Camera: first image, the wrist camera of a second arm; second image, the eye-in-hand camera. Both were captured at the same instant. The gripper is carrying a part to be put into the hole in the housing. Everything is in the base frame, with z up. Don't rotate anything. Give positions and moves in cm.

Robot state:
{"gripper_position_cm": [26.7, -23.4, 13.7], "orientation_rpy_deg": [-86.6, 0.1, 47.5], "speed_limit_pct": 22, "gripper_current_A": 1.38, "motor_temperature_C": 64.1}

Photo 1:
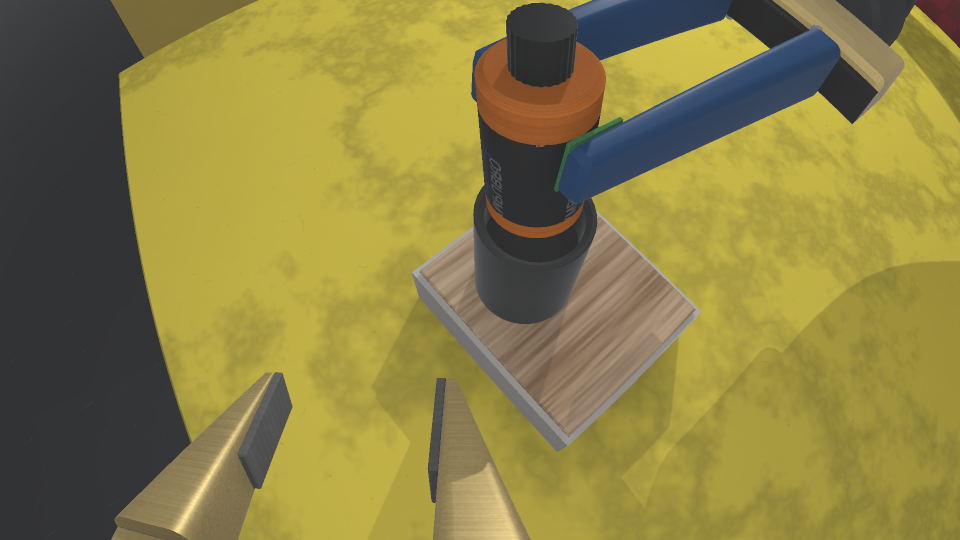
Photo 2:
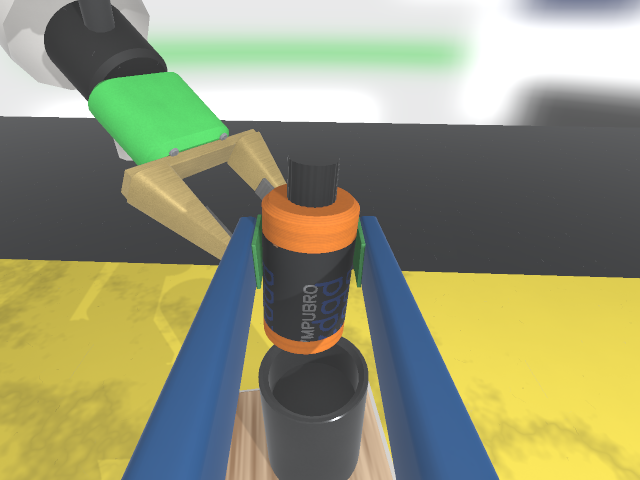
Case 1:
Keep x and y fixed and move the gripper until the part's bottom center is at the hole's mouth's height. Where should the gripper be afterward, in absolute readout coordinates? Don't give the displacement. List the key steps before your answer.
Now at [26.7, -23.4, 13.7]
Move by [0.0, 0.0, -1.8]
x: 26.7 + 0.0 = 26.7
y: -23.4 + 0.0 = -23.4
z: 13.7 - 1.8 = 11.9
=> [26.7, -23.4, 11.9]
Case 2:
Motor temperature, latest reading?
64.1 C
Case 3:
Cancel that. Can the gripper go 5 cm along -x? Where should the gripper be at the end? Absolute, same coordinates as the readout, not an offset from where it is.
[21.7, -23.4, 13.7]
